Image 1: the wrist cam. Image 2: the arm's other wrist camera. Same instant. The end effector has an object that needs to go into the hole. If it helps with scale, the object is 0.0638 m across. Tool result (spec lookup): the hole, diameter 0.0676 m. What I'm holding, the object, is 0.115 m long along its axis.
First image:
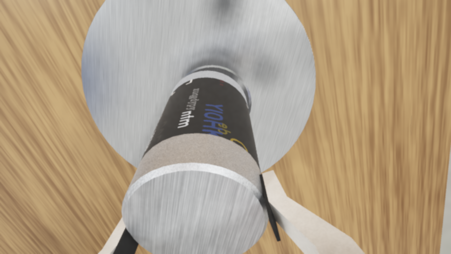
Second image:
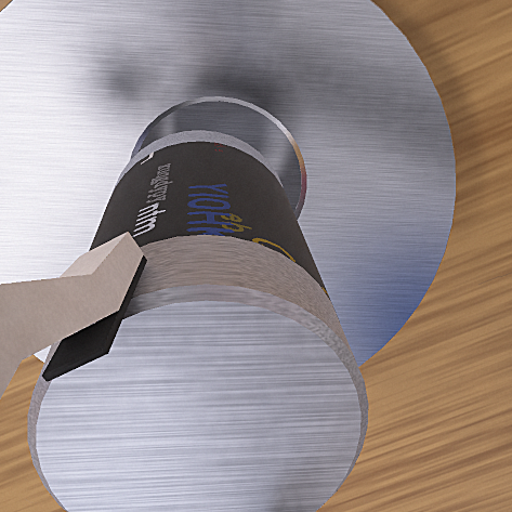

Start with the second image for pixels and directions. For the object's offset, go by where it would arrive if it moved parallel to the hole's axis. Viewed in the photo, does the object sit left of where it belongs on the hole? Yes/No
Yes
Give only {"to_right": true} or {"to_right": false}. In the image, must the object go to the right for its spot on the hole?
{"to_right": true}
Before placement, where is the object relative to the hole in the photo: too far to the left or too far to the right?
It's too far to the left.
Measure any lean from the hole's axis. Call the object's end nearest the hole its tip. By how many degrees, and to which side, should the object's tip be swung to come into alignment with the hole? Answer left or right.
4 degrees, right
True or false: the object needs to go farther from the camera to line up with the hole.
False
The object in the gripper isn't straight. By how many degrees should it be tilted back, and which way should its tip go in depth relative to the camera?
2°, tip toward the camera
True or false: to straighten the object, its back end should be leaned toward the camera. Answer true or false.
false
